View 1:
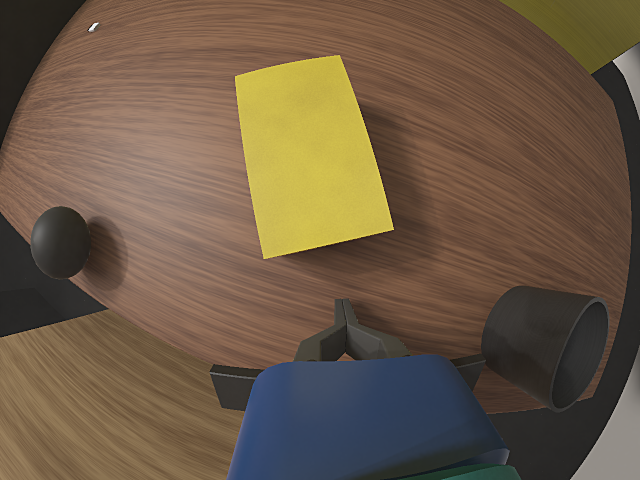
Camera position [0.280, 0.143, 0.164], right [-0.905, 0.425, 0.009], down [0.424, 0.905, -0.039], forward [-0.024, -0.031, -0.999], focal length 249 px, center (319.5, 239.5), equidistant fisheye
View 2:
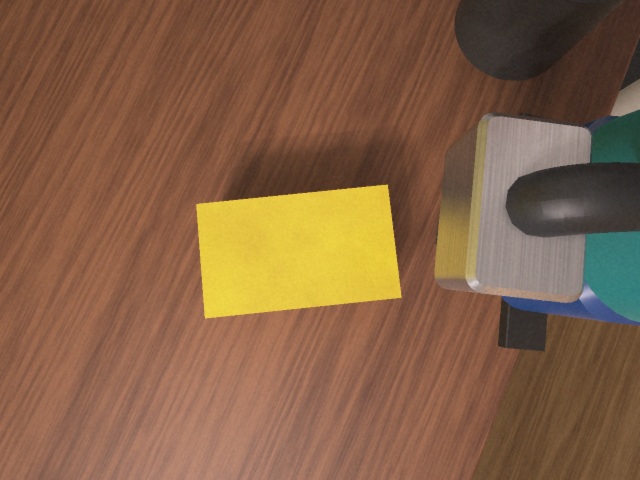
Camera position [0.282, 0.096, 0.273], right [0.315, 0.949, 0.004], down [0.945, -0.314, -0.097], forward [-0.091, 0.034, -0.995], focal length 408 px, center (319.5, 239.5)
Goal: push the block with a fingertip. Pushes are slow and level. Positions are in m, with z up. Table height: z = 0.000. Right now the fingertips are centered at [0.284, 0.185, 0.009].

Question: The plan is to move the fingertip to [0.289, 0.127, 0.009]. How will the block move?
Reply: It slides, and turns clockwise by about 10° (seen from above).

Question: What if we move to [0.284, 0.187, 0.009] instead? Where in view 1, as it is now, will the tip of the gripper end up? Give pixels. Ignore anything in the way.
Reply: [342, 314]
